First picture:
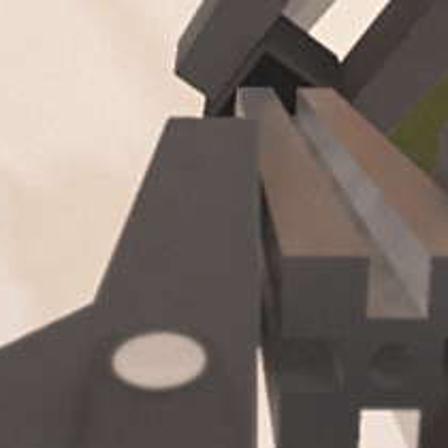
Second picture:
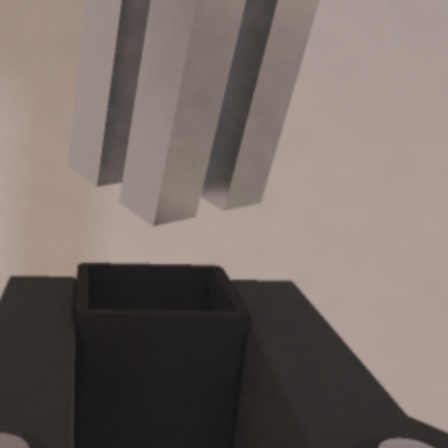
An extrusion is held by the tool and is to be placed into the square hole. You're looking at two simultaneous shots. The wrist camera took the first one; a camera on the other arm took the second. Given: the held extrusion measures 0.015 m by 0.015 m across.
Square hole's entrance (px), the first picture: (274, 114)
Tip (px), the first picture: (283, 135)
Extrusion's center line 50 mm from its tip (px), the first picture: (319, 210)
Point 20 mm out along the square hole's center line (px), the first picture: (276, 164)
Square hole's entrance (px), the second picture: (156, 286)
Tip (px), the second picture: (163, 184)
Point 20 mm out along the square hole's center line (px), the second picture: (167, 105)
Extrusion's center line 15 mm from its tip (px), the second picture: (192, 35)
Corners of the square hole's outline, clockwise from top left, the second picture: (87, 265), (212, 267), (237, 311), (88, 308)
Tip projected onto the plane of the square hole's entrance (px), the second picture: (156, 291)
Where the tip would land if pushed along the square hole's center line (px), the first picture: (281, 107)

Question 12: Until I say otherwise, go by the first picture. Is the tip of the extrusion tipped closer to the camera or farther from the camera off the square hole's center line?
Farther

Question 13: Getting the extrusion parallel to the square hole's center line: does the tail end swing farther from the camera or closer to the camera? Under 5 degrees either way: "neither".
Farther

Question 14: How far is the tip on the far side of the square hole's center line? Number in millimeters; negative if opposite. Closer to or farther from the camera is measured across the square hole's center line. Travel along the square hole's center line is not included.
-1.3

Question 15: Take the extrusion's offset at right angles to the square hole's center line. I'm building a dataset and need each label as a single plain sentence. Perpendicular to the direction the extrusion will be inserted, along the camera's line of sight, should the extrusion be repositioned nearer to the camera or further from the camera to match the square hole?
It should be repositioned further from the camera.

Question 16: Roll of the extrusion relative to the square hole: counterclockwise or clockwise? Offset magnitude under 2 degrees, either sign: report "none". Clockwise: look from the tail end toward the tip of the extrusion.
Counterclockwise

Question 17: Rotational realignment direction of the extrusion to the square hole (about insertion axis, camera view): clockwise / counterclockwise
clockwise

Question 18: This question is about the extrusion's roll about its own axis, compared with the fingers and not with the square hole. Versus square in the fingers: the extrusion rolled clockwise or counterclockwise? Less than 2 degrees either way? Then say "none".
none

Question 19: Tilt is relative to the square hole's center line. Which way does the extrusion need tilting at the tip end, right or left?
Right

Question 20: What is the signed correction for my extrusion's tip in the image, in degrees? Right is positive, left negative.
4°

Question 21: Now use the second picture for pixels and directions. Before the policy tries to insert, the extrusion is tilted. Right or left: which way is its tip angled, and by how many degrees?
Left, 7 degrees

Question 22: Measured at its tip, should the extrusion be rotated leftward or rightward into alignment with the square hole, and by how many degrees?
Rightward, 7°

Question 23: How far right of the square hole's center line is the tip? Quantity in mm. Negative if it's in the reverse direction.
0.1
